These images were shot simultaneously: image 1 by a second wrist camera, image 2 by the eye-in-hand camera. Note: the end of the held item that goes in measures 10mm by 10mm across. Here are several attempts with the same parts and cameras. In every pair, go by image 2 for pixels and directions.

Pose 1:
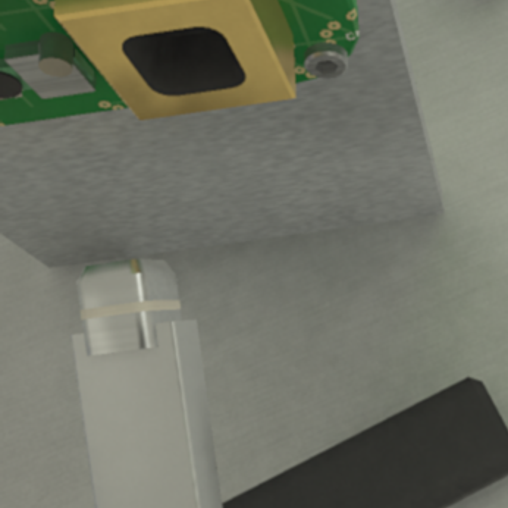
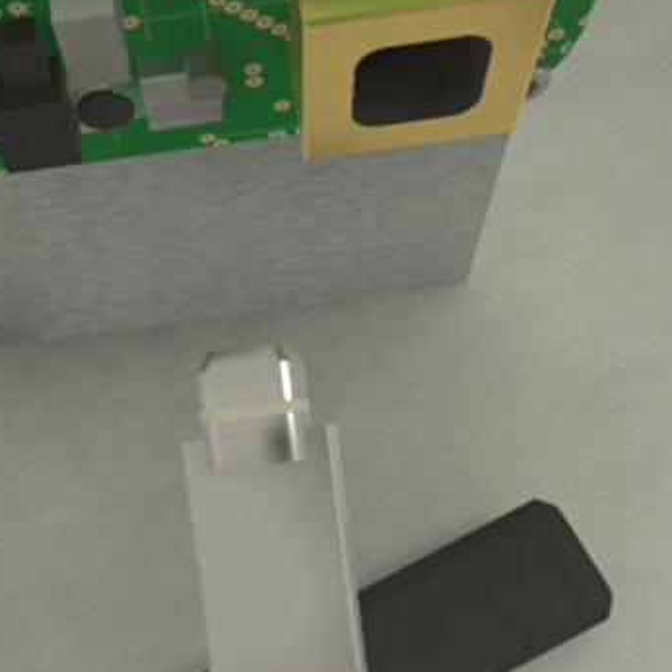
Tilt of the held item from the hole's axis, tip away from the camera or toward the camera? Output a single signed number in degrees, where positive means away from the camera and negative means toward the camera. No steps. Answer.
-20
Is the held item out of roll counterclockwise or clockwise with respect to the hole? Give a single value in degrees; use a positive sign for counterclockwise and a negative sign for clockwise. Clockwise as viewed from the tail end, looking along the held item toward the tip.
+9
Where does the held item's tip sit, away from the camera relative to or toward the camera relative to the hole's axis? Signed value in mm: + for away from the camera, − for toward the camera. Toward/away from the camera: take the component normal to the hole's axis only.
+20.9
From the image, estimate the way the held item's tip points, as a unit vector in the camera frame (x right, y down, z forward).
[-0.13, -0.99, -0.03]

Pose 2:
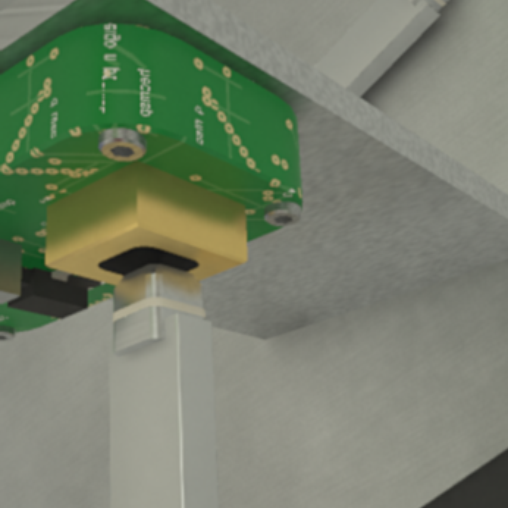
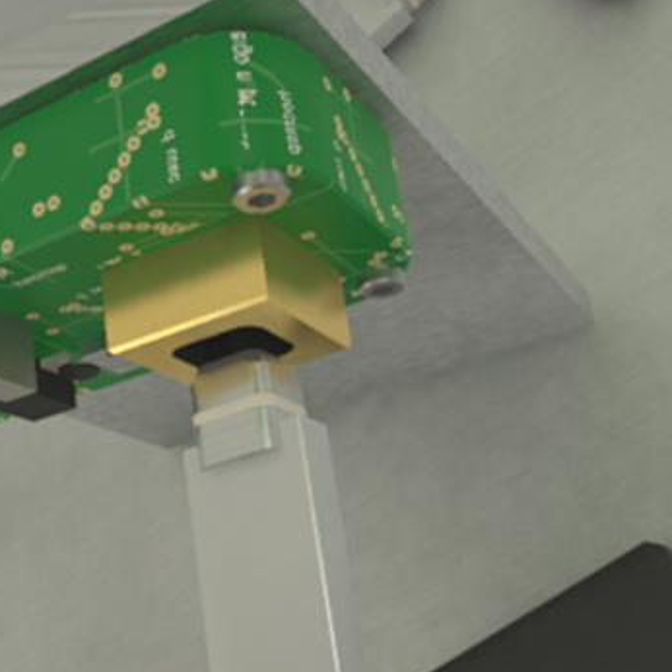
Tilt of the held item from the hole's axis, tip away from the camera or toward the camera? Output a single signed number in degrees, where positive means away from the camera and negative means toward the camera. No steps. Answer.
0
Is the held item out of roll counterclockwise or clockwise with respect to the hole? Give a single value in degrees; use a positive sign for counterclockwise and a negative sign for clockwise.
+1
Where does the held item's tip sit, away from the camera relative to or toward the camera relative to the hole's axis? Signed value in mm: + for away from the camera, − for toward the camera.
+1.5
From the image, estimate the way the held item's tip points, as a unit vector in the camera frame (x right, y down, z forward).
[-0.12, -0.95, 0.29]

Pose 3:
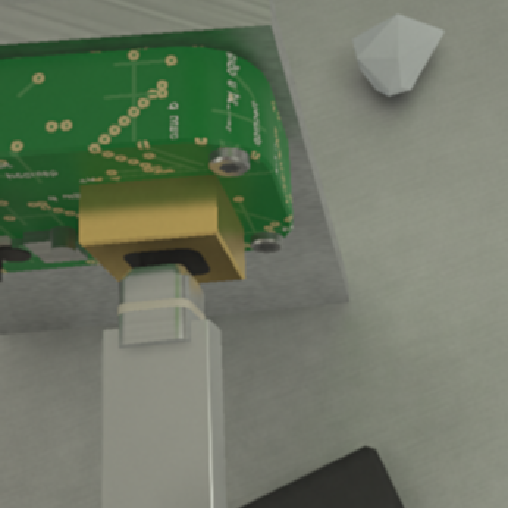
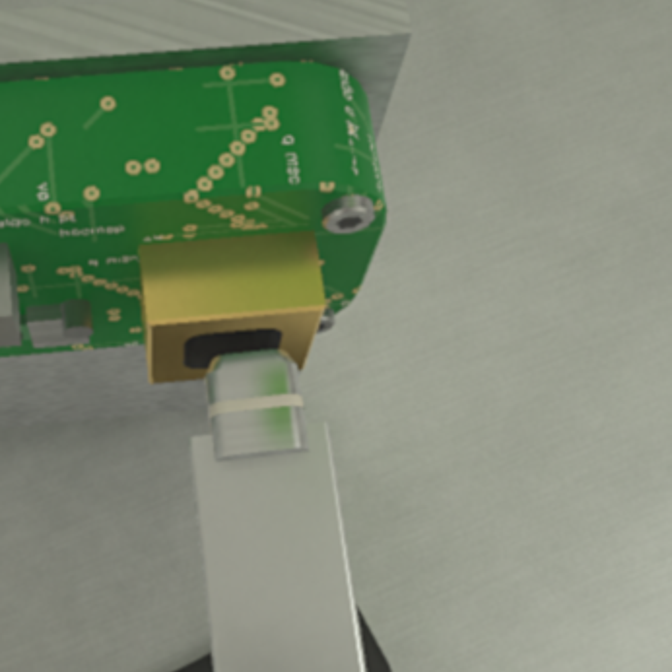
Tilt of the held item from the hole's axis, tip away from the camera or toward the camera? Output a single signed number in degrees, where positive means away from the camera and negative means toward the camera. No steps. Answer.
0
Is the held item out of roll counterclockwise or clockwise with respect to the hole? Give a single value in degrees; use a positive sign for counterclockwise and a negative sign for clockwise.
+3
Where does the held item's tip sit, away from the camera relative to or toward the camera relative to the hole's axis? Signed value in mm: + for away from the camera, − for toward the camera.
-6.4
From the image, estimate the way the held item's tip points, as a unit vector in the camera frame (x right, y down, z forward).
[-0.11, -0.95, 0.28]

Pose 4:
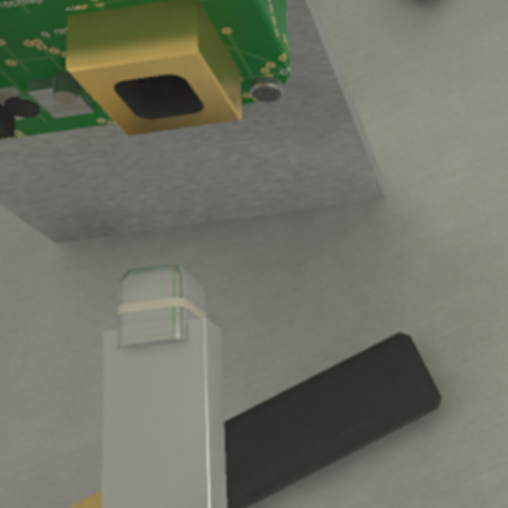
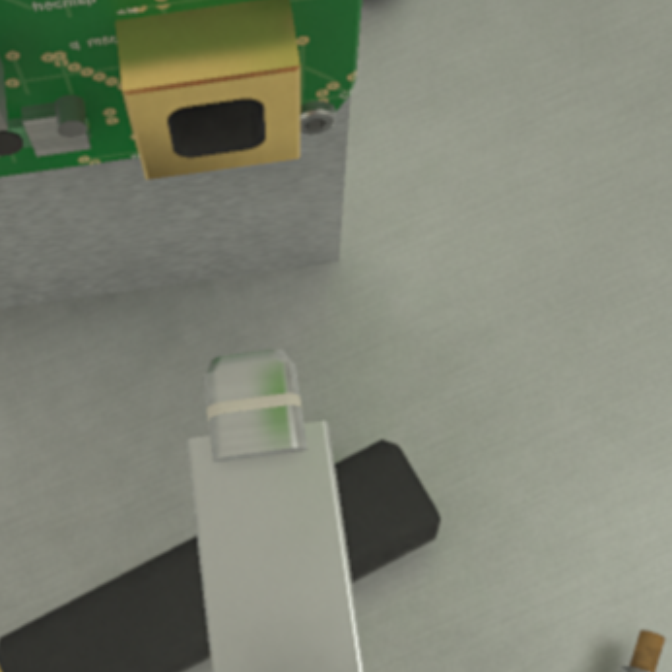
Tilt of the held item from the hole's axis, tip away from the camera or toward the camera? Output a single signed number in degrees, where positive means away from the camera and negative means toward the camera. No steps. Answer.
0
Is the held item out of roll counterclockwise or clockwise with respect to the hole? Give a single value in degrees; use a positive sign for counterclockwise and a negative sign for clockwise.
0
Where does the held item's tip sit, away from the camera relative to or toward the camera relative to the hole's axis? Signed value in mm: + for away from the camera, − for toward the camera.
0.0
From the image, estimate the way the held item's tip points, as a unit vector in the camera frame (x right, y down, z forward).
[-0.11, -0.95, 0.28]

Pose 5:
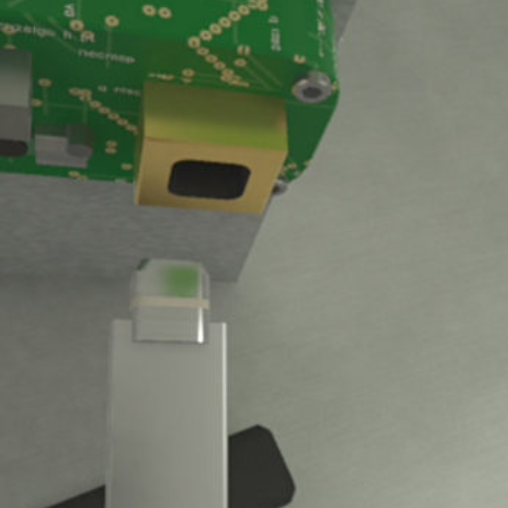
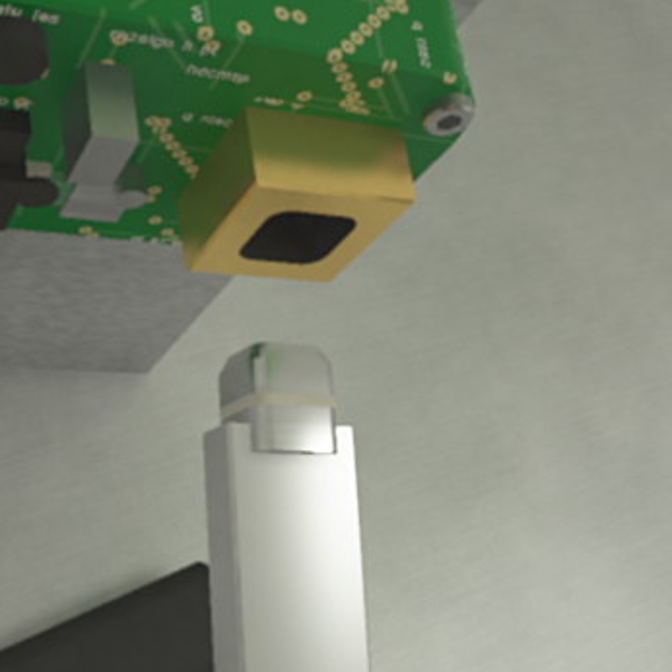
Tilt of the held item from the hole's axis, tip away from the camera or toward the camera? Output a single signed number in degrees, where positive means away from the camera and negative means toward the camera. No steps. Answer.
-8
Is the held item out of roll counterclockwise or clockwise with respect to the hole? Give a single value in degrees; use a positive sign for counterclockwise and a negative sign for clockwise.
-1
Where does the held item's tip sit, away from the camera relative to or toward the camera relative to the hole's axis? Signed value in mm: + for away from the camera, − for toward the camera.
-4.1
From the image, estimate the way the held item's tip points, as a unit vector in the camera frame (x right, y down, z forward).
[-0.05, -0.98, 0.18]

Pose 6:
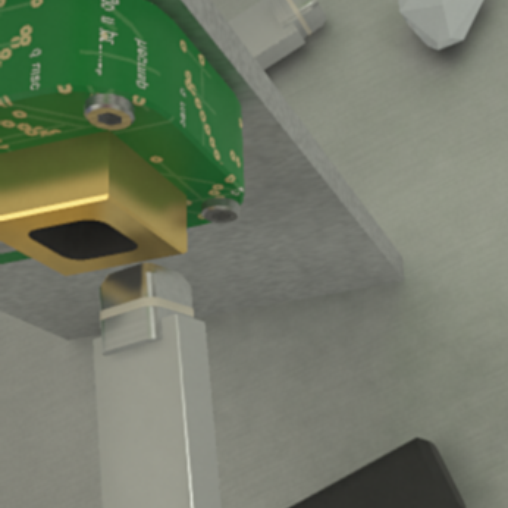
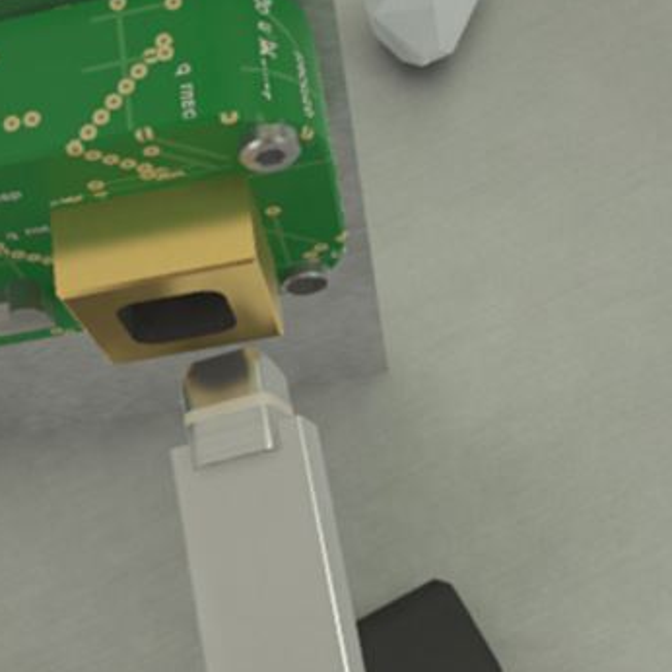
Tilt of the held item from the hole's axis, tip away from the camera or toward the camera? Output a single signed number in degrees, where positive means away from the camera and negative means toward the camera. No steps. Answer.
-3
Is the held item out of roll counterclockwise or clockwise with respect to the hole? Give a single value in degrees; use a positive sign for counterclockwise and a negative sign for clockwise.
+11
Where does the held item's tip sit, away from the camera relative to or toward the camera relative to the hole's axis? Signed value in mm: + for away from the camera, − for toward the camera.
+8.5
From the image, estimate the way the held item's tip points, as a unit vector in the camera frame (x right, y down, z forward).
[-0.16, -0.95, 0.25]
